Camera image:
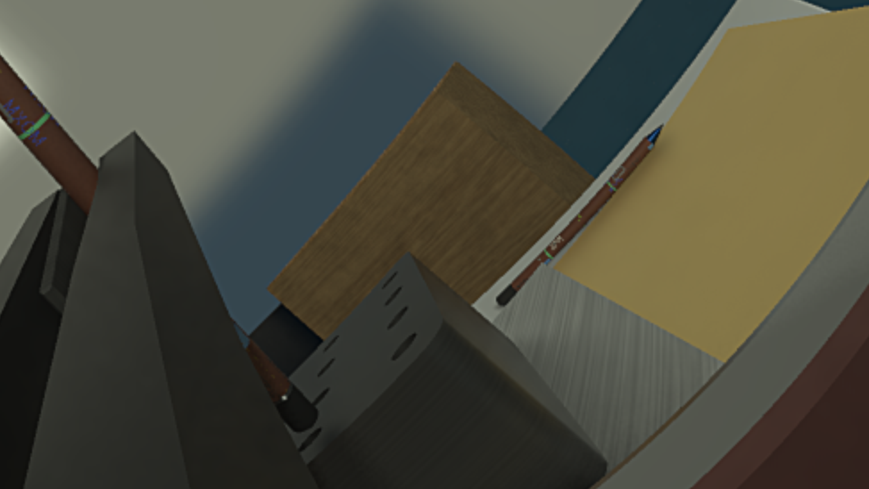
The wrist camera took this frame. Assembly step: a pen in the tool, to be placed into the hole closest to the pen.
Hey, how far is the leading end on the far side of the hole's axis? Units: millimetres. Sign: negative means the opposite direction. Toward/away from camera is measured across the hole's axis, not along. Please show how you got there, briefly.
Leading end at [306, 421], hole at [309, 440]
Gap along the axis ≈ 3.3 mm
Pushed straight in, it lands at [317, 430]
Its miss has a component of 1.1 px to the far side
Scale that way ≈ 0.88 px/mm
Offset = 1.1 / 0.88 = 1.2 mm
So: +1.2
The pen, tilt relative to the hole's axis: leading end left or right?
Left
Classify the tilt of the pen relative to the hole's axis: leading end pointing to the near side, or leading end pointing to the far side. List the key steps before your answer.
If it were straight, the pen would be seen about 79° from end-on
It's seen about 49° from end-on
Its tail end leans 79 - 49 = 30° to the near side, so its leading end points to the far side
So: Far side
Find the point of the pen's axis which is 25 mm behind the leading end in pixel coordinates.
[244, 357]
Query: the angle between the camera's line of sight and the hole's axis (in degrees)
78°
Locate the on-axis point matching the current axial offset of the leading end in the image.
[299, 431]
